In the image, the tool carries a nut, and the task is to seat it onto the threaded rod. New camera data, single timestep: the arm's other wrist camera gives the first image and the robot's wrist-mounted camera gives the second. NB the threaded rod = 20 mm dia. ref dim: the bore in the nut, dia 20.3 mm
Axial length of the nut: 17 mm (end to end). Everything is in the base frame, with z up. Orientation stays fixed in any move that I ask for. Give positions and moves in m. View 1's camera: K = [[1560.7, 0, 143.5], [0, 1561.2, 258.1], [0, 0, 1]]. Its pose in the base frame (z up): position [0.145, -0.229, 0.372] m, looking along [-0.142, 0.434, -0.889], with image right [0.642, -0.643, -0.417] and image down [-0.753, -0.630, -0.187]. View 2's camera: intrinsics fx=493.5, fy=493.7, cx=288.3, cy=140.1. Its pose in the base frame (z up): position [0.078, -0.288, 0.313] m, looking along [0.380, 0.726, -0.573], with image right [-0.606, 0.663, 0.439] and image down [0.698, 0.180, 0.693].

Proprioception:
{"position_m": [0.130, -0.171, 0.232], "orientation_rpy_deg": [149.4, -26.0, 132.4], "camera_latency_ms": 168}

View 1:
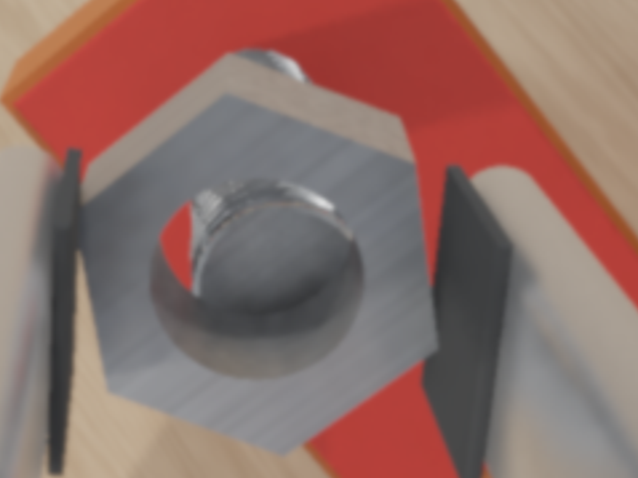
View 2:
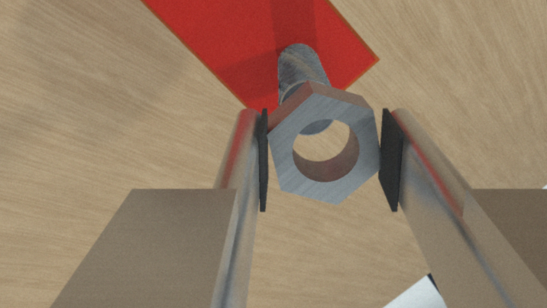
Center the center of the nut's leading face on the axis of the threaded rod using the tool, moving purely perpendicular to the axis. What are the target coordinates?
[0.126, -0.177, 0.227]
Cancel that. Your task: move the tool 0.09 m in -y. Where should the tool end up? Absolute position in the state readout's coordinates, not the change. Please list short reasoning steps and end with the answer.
Now at [0.130, -0.171, 0.232]
Move by [0.000, -0.090, 0.000]
x: 0.130 + 0.000 = 0.130
y: -0.171 - 0.090 = -0.261
z: 0.232 + 0.000 = 0.232
=> [0.130, -0.261, 0.232]
